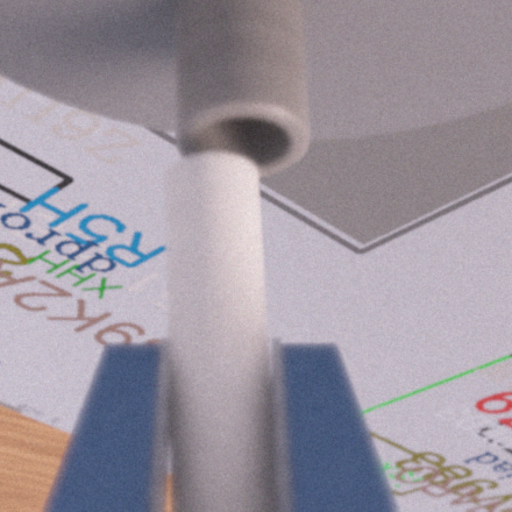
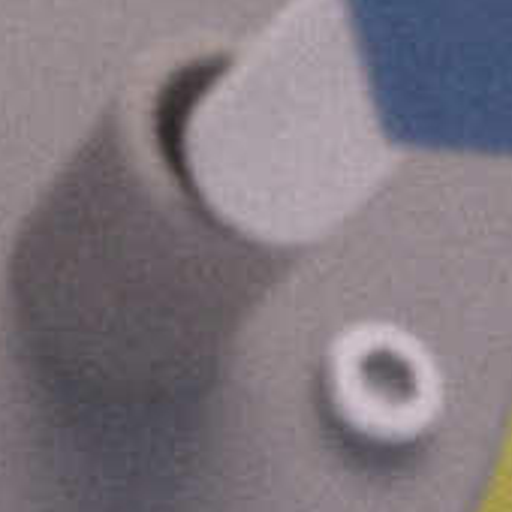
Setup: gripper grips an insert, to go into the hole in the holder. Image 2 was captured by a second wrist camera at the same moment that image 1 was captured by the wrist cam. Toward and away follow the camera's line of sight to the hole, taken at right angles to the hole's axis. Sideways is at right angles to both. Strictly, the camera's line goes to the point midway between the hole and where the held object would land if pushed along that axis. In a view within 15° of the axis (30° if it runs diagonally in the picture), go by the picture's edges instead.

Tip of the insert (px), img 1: (211, 176)
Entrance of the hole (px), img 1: (242, 145)
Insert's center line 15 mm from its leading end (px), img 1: (218, 342)
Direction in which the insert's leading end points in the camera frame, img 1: [-0.04, -0.88, 0.48]
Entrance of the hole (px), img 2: (240, 136)
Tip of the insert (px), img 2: (269, 164)
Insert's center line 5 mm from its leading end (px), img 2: (321, 108)
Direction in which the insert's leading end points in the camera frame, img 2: [-0.50, 0.52, 0.69]
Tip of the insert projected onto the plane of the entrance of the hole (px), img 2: (245, 192)
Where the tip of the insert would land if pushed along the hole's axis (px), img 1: (210, 151)
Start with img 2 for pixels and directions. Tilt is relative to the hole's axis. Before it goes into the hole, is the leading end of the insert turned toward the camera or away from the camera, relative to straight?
toward
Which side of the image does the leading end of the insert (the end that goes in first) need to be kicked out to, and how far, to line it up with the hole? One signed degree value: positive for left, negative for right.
-2°
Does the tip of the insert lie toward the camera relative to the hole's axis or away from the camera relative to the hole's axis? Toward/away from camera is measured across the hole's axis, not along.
Toward
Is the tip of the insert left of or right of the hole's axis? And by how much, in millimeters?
Right, 1.7 mm
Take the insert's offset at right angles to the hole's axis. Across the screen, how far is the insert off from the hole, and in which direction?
1.7 mm to the right
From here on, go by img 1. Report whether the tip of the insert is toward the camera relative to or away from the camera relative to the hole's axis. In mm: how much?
Away, 0.7 mm
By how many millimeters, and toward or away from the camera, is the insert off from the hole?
0.7 mm away from the camera.
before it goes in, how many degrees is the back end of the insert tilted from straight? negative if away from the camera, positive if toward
-3°
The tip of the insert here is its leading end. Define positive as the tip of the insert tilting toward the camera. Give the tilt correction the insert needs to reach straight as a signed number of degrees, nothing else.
-3
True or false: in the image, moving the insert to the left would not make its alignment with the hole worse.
False
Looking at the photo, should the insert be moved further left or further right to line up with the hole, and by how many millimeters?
Further right, 2.7 mm
